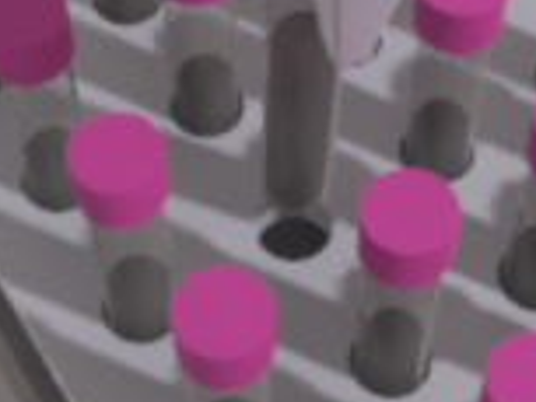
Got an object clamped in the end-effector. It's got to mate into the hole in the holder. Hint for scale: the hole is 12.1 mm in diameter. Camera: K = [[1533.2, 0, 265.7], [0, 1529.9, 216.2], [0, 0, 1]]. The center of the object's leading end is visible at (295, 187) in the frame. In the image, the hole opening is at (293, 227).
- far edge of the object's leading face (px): (295, 160)
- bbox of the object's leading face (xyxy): [264, 160, 325, 215]
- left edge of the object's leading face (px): (264, 187)
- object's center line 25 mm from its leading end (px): (300, 106)
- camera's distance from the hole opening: 23.6 cm
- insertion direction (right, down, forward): [0.01, 0.52, 0.86]
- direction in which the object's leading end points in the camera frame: [-0.01, 0.43, 0.90]
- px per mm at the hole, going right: 6.5
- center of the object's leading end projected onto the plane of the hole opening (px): (294, 211)
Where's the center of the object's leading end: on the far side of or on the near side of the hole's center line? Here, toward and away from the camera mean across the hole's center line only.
far side
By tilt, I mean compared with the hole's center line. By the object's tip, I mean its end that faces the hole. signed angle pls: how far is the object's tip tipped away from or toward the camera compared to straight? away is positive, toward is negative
+6°
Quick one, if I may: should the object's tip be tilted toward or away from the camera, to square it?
Toward
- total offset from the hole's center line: 3 mm
